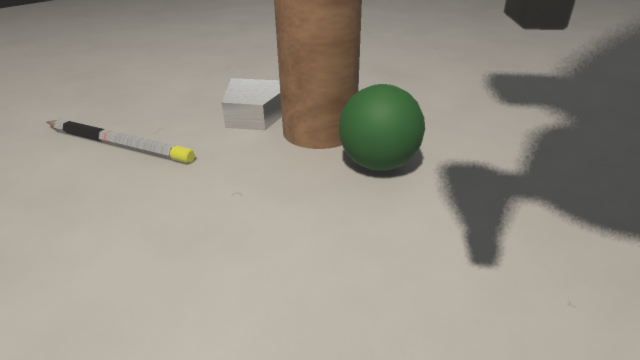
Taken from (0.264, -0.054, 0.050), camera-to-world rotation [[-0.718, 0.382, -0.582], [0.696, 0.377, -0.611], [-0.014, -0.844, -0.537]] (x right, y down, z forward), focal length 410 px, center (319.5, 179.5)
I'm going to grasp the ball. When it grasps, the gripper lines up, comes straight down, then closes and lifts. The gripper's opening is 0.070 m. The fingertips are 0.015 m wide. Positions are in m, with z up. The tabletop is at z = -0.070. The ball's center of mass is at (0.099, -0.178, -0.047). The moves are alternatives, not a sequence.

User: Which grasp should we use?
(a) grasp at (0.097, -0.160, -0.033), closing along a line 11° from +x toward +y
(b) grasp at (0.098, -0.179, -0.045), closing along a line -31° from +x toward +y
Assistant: (b)

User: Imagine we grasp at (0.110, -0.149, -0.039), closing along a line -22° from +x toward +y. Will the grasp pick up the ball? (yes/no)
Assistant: no

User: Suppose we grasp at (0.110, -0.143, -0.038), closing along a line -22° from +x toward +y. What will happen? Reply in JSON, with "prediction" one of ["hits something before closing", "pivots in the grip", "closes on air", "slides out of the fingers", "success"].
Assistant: {"prediction": "closes on air"}
